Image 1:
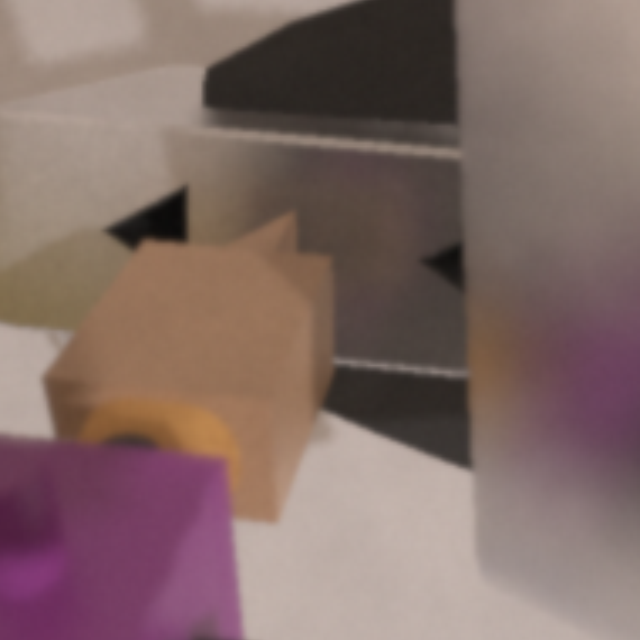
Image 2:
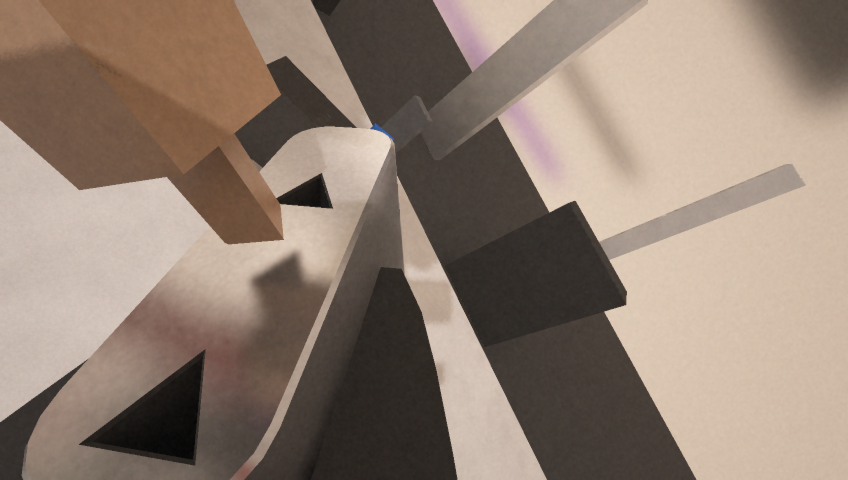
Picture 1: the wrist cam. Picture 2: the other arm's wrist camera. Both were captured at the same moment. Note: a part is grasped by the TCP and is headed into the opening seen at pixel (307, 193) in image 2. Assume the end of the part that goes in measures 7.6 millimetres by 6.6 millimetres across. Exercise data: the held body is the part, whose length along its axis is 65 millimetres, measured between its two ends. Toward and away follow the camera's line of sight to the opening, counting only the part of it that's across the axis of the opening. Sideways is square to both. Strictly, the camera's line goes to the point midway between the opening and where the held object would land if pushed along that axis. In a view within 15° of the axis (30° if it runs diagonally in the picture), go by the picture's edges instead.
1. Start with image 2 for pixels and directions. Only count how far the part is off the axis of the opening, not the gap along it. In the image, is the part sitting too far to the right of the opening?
No
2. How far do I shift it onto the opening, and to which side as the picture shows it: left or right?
6.5 mm to the right
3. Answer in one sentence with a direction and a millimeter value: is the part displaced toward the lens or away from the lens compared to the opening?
It is displaced 10.0 mm toward the lens.
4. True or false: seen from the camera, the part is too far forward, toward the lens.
True
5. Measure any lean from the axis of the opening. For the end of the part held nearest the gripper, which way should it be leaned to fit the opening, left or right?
right
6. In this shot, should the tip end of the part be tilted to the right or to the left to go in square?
It should be tilted to the left.
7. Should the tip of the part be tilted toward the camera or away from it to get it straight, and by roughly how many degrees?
Away from the camera, 8°
